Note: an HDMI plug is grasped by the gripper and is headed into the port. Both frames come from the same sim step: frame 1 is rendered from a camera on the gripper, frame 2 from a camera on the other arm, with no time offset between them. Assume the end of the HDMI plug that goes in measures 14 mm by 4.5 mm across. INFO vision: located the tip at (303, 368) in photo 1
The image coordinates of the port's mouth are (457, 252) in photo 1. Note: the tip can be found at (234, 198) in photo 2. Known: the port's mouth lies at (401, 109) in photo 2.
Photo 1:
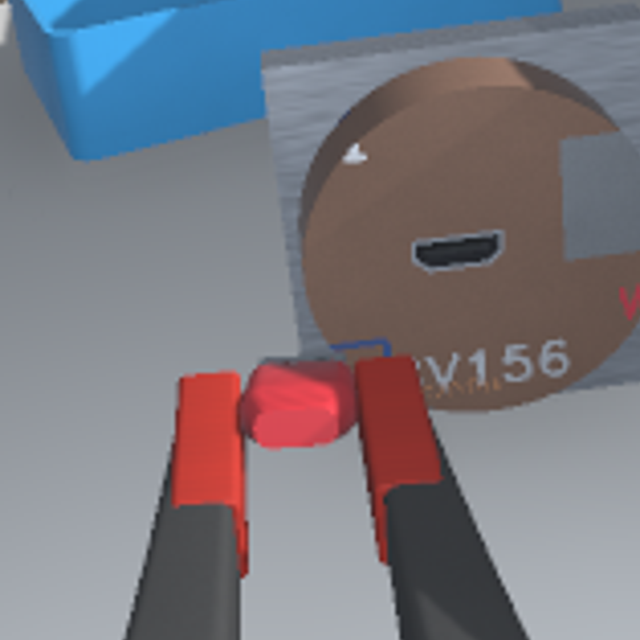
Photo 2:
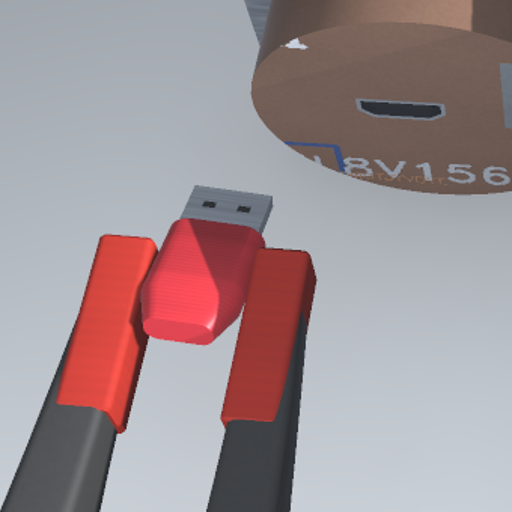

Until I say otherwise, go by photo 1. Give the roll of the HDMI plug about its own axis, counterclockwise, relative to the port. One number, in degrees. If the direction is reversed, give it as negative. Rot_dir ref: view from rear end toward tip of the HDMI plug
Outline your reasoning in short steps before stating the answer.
Across its tip, its midline runs from (260, 371) to (346, 366)
Matched to the port, that would run from (260, 373) to (346, 364)
So it's rolled about 3° clockwise
So: -3

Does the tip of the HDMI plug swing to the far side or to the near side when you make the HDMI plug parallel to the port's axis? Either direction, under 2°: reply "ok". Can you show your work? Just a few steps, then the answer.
Tip at (303, 368)
30 mm back along its center line: (296, 428)
If it were straight, that would be at (315, 492)
The difference has a component of 58.8 px to the near side
At about 6.0 px/mm, that's 58.8 / 6.0 = 9.8 mm
Its rear end leans asin(9.8 / 30) = 19° that way, so its tip points to the far side
So: near side

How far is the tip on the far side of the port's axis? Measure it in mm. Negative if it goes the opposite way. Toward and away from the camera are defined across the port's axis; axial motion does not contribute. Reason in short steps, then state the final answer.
Photo 1: tip at (303, 368), port at (457, 252)
Photo 2: tip at (234, 198), port at (401, 109)
Let g be the gap along the axis, d the offset away from photo 1's camera, and s the offset to the right in photo 1
s ≈ -29.5 mm
In photo 1 it looks 9.2 mm out along the axis: 0.5 g + 0.86 d + 0.13 s = 9.2
In photo 2 it looks 19.8 mm out along the axis: 0.88 g + 0.45 d - 0.13 s = 19.8
Solving: g = 14.8 mm, d = 6.6 mm
So: +6.6

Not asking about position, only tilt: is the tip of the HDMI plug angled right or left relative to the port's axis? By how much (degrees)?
right, 1°

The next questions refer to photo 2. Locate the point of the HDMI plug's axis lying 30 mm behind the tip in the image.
(178, 331)

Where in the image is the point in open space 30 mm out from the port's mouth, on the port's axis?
(375, 267)

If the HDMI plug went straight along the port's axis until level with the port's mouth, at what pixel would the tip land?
(251, 124)

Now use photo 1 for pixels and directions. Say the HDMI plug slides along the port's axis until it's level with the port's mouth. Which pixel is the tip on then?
(298, 320)

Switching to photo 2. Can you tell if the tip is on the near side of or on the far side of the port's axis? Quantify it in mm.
far side, 15.6 mm

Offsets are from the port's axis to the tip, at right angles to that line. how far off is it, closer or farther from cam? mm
farther, 15.6 mm
